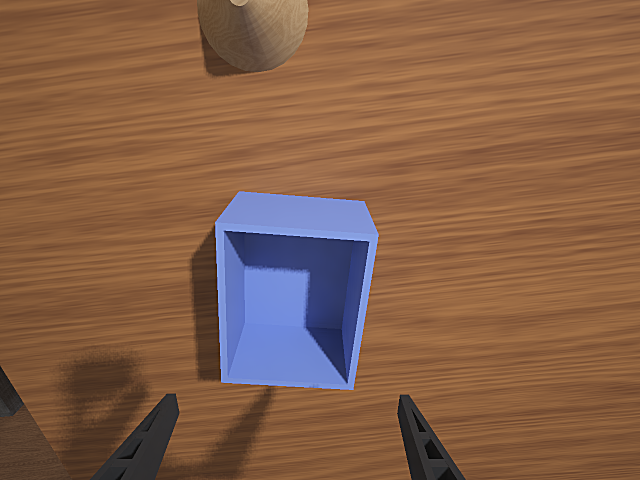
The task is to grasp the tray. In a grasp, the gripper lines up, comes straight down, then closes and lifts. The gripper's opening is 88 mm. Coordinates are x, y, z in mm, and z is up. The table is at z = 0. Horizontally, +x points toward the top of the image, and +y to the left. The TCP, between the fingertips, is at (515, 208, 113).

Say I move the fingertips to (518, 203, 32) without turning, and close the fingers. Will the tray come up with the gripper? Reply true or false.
false
